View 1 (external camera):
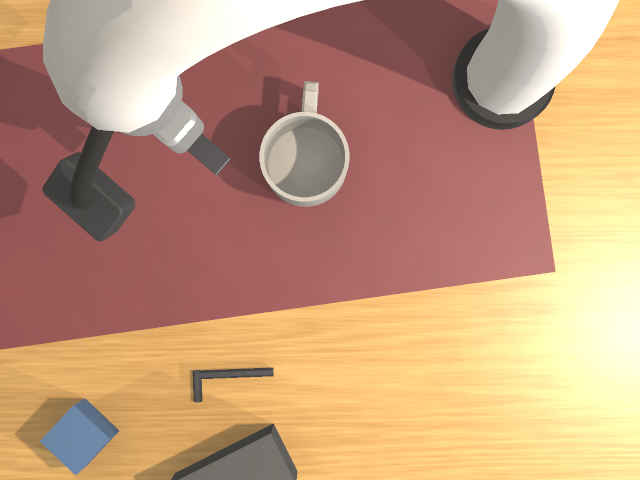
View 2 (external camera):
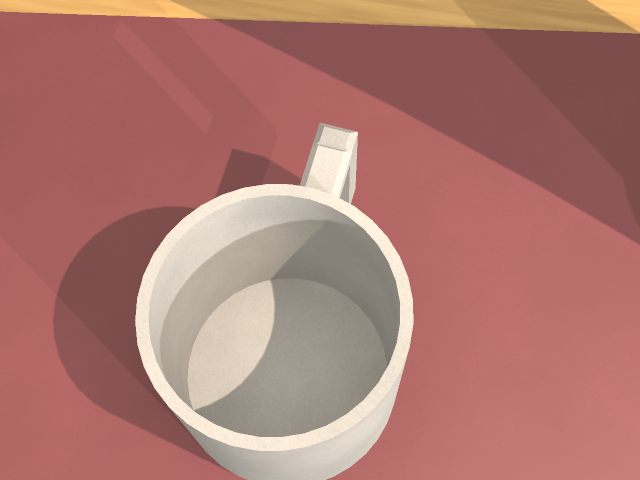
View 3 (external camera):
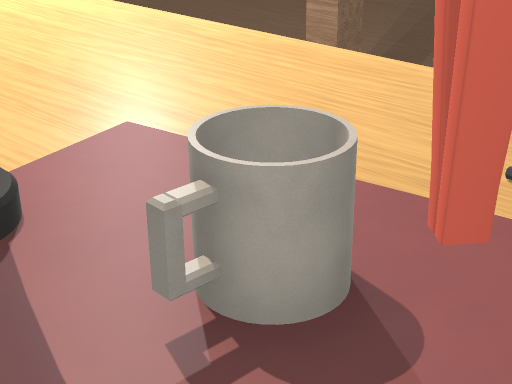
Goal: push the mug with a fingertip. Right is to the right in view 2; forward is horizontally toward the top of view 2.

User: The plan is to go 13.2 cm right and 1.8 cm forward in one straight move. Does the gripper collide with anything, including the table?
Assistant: No
